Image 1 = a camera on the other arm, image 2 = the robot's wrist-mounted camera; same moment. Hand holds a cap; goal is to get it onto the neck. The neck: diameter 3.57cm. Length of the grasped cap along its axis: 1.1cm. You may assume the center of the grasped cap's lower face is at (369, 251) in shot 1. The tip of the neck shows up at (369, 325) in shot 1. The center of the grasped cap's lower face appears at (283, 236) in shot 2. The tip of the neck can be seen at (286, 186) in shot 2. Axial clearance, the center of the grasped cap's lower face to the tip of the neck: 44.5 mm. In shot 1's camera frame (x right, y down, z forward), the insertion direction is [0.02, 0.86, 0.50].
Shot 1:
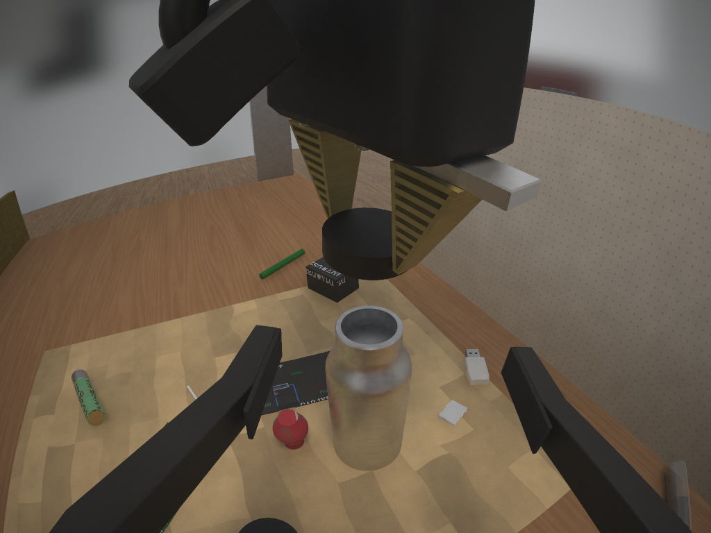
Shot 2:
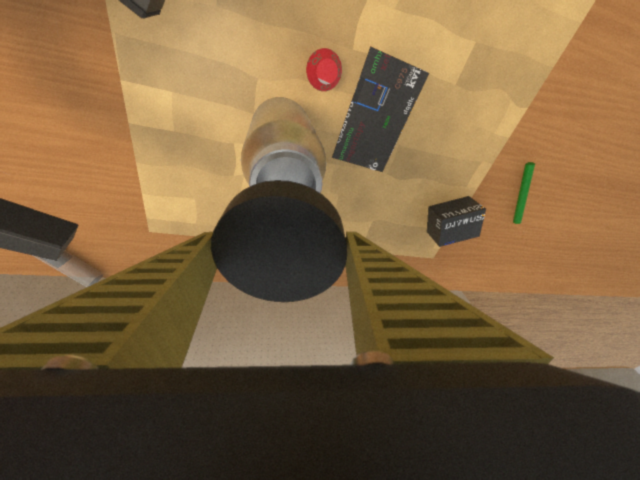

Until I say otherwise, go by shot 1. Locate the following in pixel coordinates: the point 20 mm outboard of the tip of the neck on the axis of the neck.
(369, 293)
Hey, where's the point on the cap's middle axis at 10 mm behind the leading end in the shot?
(370, 231)
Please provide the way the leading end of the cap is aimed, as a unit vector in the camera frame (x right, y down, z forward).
[-0.03, 0.80, 0.59]
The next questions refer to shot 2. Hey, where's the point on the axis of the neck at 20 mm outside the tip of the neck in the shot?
(288, 206)
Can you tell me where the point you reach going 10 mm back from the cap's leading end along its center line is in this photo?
(280, 255)
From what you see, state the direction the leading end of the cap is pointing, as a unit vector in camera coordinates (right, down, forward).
[-0.02, -0.58, 0.81]
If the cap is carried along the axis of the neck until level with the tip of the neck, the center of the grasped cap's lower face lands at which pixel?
(281, 182)
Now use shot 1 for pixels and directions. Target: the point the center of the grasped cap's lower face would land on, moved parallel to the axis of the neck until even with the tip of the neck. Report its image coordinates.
(368, 329)
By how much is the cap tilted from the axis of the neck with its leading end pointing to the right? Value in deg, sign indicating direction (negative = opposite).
-3
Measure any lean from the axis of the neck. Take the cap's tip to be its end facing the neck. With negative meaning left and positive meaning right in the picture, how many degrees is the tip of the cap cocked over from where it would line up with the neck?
-3°
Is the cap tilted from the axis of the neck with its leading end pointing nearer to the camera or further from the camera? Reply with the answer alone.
Further
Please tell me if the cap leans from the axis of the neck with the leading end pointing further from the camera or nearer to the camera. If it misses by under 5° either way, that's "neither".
Further
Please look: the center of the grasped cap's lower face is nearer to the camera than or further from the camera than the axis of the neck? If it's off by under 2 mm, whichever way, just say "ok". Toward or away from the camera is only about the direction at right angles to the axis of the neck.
Nearer
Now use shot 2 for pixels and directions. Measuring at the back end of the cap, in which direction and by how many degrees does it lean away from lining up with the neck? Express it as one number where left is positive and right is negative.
+7°
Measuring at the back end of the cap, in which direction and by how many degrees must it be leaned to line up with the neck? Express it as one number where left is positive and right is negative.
-7°
